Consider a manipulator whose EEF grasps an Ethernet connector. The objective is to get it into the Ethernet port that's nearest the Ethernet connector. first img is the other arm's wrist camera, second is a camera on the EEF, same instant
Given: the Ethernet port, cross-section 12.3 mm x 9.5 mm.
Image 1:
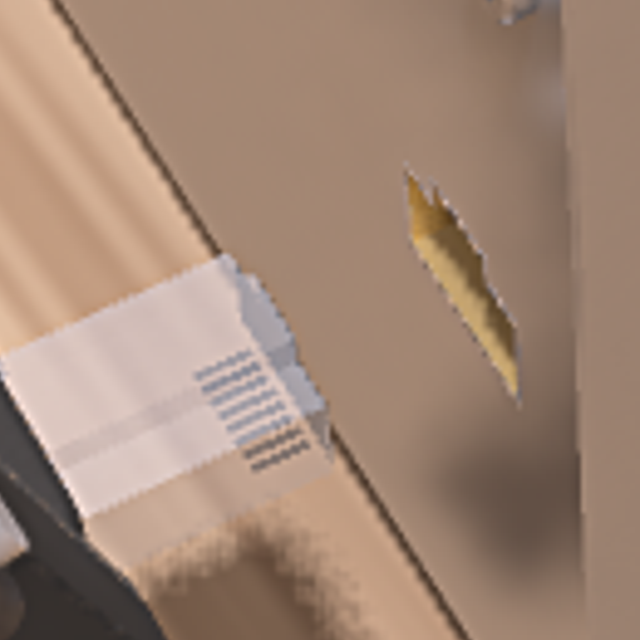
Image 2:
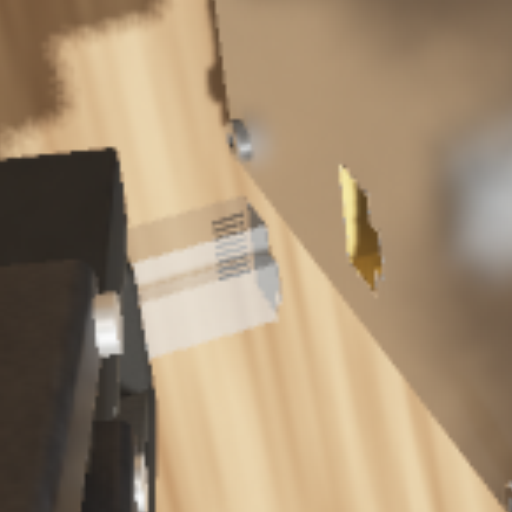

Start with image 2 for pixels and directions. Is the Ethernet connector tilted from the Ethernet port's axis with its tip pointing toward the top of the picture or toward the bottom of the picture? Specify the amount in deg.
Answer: 0°
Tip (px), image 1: (283, 360)
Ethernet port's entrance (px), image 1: (462, 282)
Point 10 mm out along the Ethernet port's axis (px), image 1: (301, 357)
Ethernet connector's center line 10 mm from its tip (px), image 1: (118, 437)
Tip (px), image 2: (261, 256)
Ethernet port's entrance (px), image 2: (358, 229)
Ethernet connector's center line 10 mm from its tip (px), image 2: (171, 283)
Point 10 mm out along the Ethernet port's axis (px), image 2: (270, 254)
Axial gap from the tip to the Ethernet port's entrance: 11.0 mm
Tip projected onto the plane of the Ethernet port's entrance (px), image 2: (358, 228)
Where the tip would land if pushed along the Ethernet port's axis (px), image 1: (460, 278)

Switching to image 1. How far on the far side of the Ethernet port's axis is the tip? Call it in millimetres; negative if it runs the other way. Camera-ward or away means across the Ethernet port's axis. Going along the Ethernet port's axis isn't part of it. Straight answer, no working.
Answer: -0.1
